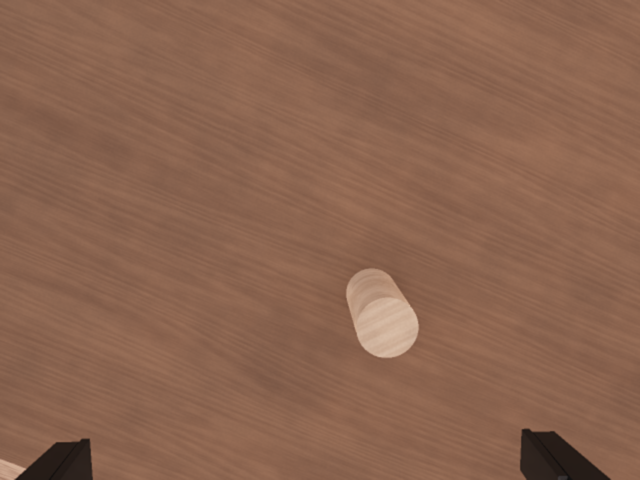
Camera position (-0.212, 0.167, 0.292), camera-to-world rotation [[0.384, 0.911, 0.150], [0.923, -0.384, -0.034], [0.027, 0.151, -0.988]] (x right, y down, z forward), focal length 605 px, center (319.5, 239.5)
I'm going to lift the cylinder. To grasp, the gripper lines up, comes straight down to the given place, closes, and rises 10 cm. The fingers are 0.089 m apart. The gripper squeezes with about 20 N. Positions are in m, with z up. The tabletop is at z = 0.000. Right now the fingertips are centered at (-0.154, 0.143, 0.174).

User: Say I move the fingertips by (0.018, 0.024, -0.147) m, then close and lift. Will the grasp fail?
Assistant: No

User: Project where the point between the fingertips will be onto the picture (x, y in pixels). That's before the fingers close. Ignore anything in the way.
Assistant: (369, 304)
